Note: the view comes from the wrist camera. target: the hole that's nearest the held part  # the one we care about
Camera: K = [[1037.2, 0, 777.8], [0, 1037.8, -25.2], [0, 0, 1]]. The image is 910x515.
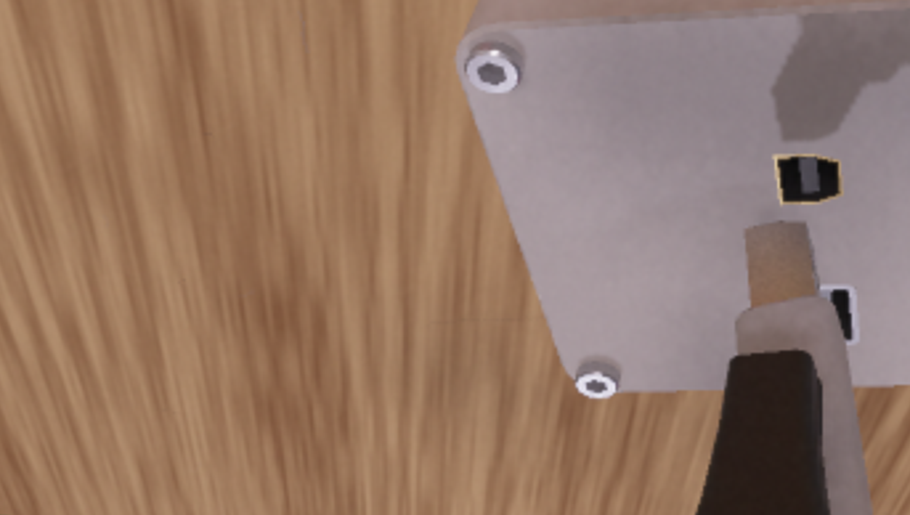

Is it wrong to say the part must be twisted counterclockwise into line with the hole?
Yes
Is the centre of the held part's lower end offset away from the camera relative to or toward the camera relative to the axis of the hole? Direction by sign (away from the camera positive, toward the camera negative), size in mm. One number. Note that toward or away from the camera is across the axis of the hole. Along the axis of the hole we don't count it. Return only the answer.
0
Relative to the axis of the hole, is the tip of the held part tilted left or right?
left
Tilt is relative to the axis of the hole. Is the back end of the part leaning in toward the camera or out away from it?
away
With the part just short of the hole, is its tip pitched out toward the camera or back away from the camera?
Out toward the camera
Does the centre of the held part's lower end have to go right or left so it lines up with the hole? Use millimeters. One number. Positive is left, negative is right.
-3
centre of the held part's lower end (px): (780, 240)
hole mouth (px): (809, 179)
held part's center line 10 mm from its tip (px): (788, 313)
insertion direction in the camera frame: [0.03, -0.58, 0.81]
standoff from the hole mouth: 10 mm
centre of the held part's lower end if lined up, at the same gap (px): (808, 241)
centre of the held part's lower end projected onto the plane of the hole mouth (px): (782, 178)
